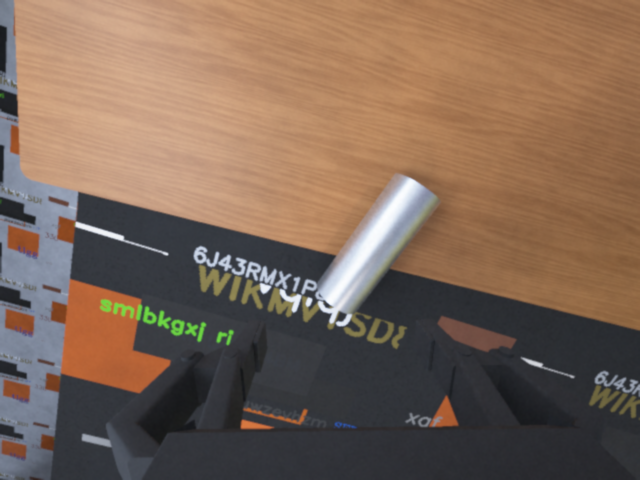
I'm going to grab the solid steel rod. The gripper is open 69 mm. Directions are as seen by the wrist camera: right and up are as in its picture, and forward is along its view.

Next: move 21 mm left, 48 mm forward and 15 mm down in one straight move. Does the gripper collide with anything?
No

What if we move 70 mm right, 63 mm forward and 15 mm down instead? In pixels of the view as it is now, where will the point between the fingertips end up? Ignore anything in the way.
[431, 322]

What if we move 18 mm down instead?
[340, 372]

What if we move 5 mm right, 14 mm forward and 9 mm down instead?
[348, 340]

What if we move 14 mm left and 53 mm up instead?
[310, 221]

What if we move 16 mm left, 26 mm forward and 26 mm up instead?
[308, 271]

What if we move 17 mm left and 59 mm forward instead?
[309, 302]

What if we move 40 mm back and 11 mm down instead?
[351, 419]

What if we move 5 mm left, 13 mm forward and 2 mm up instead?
[328, 321]
